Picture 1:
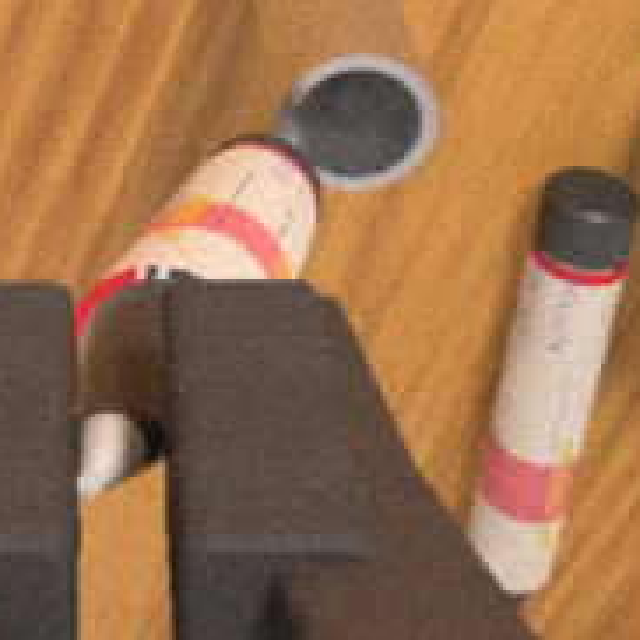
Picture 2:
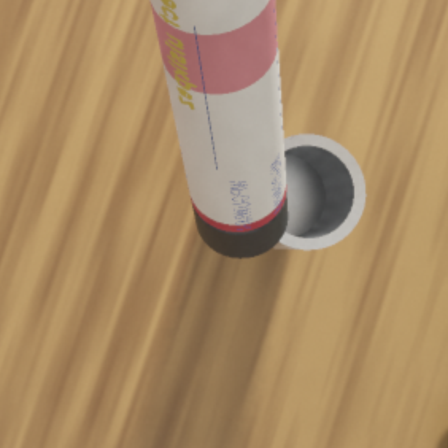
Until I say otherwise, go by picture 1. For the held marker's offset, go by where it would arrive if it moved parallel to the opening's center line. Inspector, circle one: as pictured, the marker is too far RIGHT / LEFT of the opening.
Left
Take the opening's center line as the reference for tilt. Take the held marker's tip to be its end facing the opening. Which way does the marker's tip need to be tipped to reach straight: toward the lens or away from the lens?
Toward the lens, by 27°.
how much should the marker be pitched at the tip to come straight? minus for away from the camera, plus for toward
+27°
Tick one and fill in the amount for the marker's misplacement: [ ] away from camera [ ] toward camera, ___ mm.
Away from camera, 2.2 mm
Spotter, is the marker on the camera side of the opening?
No
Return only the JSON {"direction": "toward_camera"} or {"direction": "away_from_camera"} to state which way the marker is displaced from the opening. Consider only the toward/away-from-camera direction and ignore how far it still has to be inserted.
{"direction": "away_from_camera"}
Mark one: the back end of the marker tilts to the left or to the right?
left
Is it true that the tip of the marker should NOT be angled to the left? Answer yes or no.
no
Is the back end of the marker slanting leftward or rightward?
It slants leftward.
